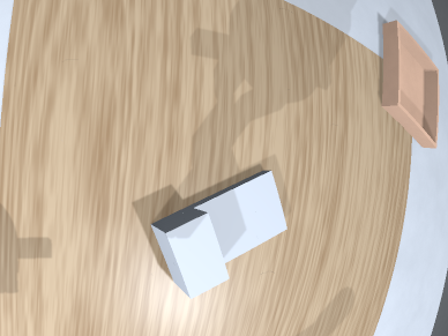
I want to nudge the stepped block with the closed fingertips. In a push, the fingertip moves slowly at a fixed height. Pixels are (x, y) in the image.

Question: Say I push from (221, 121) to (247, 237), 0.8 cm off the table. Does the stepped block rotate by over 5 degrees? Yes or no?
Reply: Yes

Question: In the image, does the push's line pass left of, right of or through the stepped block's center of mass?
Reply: Right of it

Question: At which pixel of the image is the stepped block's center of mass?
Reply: (213, 236)

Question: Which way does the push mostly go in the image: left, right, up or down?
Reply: down
